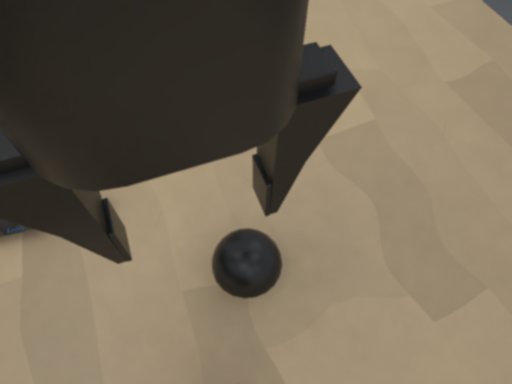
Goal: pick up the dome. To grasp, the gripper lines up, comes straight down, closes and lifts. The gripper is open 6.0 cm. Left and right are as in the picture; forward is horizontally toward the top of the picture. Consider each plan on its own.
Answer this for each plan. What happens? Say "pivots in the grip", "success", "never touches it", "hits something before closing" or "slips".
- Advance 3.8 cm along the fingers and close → hits something before closing
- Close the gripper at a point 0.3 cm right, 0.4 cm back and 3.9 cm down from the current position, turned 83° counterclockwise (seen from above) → slips
